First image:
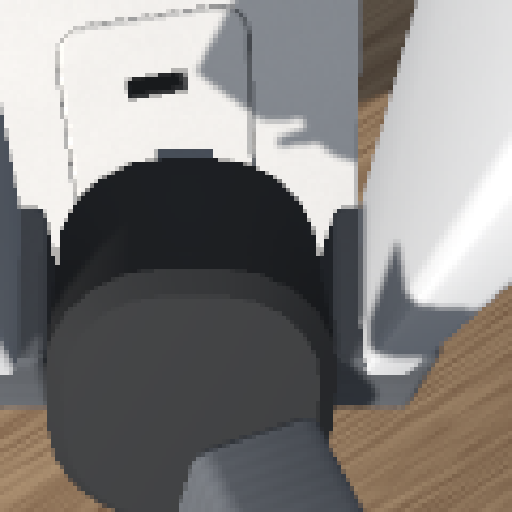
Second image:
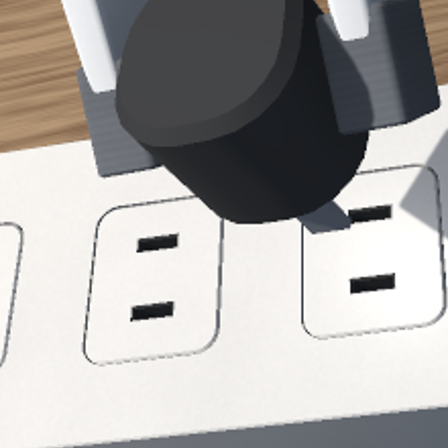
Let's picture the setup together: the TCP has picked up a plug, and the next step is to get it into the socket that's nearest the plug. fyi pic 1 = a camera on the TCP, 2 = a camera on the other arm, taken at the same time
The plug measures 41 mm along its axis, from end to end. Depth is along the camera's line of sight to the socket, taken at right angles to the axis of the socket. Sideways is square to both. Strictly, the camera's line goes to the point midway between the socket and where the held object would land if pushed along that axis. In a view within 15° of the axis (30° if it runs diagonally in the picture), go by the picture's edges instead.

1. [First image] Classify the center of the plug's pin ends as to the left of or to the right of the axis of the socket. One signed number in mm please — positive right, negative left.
-1.0
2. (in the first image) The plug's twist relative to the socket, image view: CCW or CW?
CW
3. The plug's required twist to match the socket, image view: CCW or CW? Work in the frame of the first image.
CCW
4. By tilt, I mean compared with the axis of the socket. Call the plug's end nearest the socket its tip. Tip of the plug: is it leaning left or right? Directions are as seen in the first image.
Right.
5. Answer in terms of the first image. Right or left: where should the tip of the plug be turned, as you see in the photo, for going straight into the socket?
left
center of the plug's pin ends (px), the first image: [183, 206]
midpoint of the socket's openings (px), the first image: [161, 134]
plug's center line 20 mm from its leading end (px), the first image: [186, 296]
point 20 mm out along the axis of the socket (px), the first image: [193, 206]
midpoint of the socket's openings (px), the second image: [371, 248]
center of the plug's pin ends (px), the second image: [335, 190]
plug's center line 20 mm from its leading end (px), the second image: [276, 124]
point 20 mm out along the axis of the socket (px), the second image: [341, 188]
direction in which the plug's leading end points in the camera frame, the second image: [0.41, 0.54, 0.74]
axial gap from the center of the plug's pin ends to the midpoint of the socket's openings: 19.8 mm
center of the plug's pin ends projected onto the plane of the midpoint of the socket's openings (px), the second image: [365, 249]
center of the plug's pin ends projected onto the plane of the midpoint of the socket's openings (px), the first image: [153, 135]
